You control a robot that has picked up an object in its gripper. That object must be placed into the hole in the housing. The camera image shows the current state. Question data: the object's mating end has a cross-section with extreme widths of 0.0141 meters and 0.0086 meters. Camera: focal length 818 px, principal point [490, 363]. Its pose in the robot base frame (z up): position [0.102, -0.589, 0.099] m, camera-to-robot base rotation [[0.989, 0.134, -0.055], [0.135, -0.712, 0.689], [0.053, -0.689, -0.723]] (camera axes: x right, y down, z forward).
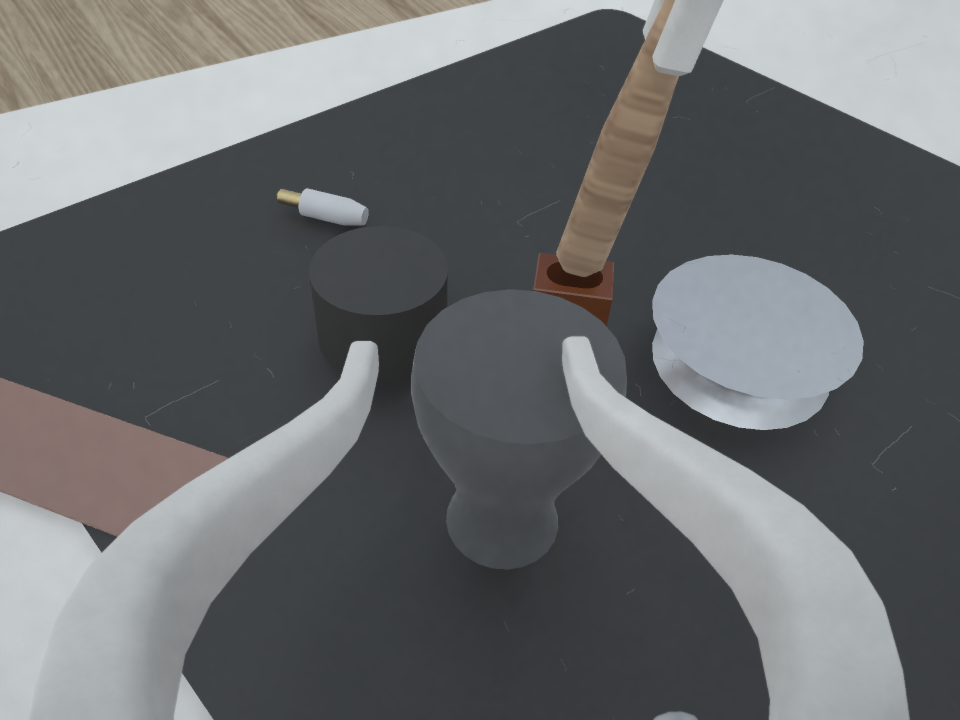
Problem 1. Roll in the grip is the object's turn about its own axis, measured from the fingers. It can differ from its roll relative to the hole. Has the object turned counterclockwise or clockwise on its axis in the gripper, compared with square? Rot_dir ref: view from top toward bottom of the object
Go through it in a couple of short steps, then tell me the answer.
Across its bottom, its midline runs from [561, 265] to [589, 272]
Square in the fingers, that would run from [562, 267] to [589, 270]
So it's rolled about 12° clockwise
Answer: Clockwise
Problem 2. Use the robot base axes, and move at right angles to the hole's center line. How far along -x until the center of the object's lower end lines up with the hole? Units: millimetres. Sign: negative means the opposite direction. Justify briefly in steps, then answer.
Move right ≈ 0.0 mm, along [1.00, -0.04, 0.00]
Move farther from the camera ≈ -0.1 mm, along [0.04, 1.00, 0.00]
x: 0.0 × 1.0 + -0.1 × 0.04 = 0.0 mm
Answer: 0.0
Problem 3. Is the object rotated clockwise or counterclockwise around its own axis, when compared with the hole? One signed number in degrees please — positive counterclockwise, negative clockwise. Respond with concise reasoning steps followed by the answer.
Across its bottom, its midline runs from [561, 265] to [589, 272]
Matched to the hole, that would run from [561, 265] to [589, 272]
So it's rolled about 0°
Answer: 0
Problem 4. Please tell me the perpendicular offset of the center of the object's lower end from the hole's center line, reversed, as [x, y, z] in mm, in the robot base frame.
[0.0, -0.1, 0.0]
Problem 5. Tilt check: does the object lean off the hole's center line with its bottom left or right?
Left
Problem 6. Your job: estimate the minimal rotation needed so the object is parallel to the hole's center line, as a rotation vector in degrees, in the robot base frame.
[-1, -10, 0]
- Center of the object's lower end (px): [575, 269]
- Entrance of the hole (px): [574, 274]
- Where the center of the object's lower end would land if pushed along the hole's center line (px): [575, 274]
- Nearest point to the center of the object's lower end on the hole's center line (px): [575, 269]
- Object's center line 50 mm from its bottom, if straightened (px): [602, 111]
